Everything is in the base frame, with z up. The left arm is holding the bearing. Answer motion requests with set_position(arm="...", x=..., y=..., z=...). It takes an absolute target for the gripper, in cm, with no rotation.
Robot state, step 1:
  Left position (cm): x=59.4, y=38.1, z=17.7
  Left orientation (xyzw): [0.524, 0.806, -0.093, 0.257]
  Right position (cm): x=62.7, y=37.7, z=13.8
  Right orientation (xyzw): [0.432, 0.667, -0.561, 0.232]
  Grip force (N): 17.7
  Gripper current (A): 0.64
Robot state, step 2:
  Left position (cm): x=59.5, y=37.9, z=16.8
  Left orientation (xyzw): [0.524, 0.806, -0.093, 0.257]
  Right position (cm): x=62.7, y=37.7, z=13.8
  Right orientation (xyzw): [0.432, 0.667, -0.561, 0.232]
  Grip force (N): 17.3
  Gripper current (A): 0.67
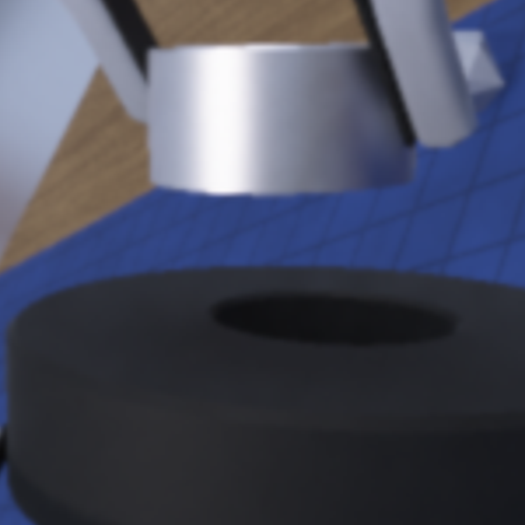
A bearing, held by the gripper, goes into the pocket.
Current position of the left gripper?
x=59.5, y=37.9, z=16.8
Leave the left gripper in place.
set_position(arm="left", x=59.5, y=37.9, z=16.8)
